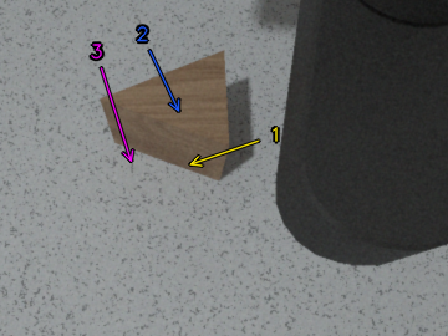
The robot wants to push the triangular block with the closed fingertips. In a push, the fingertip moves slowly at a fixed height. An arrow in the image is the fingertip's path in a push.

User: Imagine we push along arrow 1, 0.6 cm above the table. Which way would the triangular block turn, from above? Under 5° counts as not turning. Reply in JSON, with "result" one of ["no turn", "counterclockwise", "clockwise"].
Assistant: {"result": "clockwise"}
